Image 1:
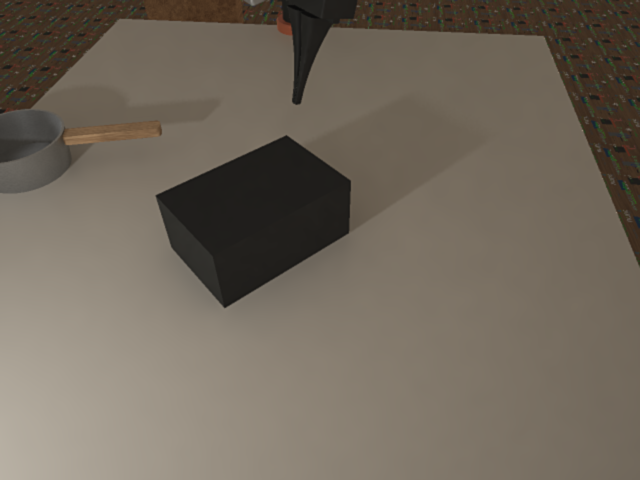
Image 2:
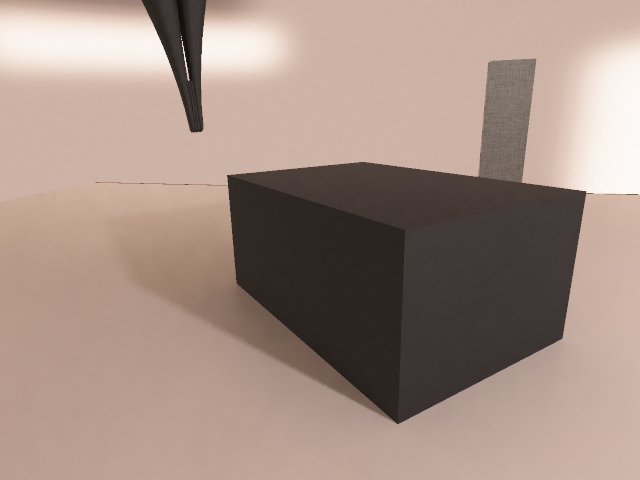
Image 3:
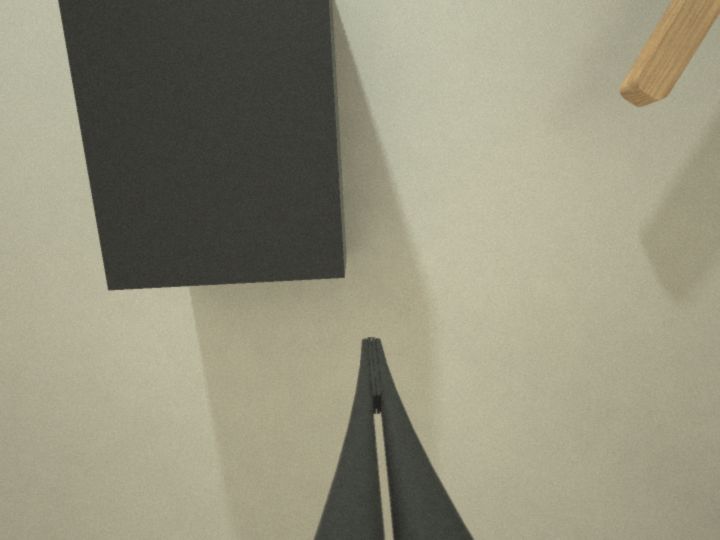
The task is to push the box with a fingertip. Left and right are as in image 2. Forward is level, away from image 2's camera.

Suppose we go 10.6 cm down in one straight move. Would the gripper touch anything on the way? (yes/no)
no
